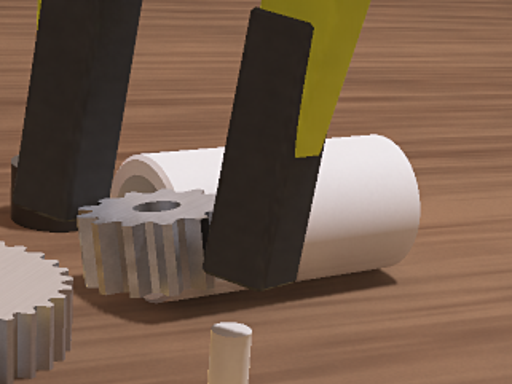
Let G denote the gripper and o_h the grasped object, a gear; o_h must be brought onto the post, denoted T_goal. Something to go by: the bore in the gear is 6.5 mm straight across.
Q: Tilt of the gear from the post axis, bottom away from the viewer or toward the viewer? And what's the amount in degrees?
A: Toward, 4°

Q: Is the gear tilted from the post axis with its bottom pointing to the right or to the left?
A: Right

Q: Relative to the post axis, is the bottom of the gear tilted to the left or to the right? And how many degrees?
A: Right, 8°

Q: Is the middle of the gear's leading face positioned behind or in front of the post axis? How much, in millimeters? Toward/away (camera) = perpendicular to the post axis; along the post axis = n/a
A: Behind, 6.1 mm

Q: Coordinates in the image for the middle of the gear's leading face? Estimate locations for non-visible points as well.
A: (164, 274)

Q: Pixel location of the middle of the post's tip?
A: (231, 329)

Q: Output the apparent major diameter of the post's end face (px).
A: 41 px

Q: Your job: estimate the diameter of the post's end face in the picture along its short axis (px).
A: 15 px

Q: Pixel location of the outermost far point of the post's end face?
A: (231, 322)

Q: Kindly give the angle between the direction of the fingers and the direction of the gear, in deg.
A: 15°

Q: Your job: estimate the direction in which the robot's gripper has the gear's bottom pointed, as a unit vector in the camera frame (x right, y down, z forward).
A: [0.04, 0.94, 0.35]

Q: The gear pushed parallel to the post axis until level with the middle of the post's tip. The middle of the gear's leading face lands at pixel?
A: (162, 309)

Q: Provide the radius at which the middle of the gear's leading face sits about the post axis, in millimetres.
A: 11.3 mm
